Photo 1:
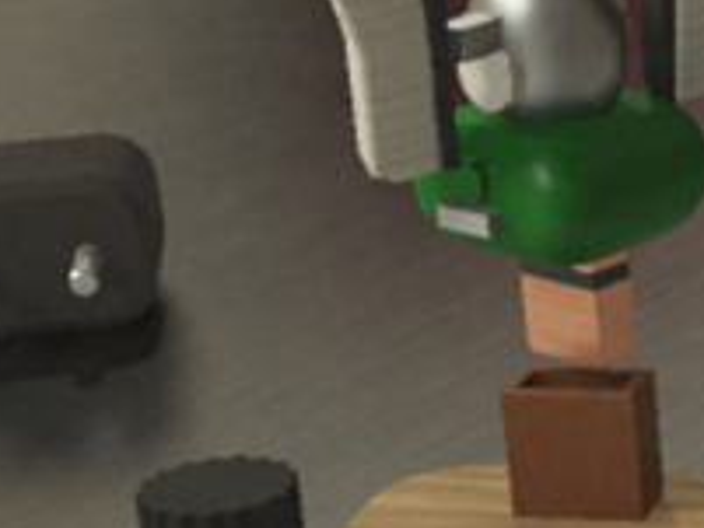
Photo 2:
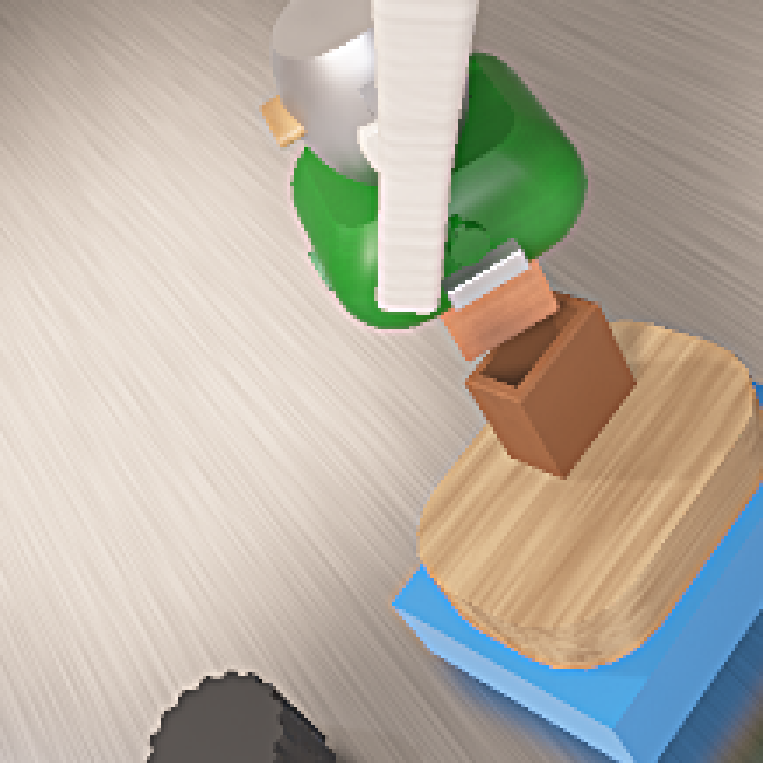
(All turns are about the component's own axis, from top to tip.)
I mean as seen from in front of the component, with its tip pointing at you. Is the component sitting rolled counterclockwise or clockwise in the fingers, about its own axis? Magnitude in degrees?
Clockwise, 25°

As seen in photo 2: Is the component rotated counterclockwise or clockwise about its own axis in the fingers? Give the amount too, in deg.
Counterclockwise, 25°

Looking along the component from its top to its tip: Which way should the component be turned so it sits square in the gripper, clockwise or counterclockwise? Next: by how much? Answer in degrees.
Clockwise, 25°

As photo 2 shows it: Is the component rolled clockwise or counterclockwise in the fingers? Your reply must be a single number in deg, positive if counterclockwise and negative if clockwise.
+25
